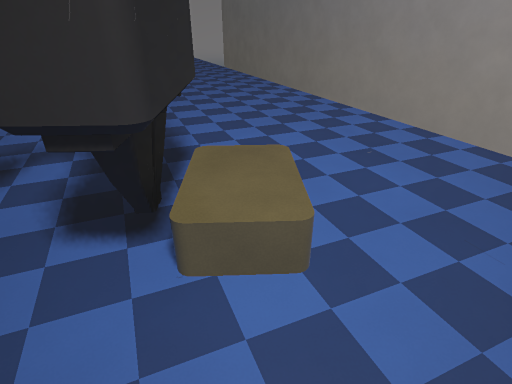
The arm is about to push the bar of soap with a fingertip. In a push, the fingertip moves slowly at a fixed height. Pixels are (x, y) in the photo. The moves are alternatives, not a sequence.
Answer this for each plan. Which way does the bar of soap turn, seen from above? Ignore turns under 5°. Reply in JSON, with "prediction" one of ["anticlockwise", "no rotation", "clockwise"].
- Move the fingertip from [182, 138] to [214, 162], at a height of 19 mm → {"prediction": "no rotation"}
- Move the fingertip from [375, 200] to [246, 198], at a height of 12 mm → {"prediction": "no rotation"}
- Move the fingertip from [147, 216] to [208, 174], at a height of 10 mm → {"prediction": "clockwise"}
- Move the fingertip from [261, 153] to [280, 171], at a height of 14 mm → {"prediction": "clockwise"}
